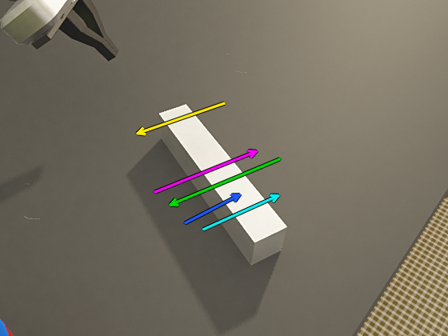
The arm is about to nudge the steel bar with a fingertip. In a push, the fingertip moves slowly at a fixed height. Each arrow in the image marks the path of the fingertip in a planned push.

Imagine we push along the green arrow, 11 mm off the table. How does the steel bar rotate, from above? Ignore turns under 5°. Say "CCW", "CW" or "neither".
CW
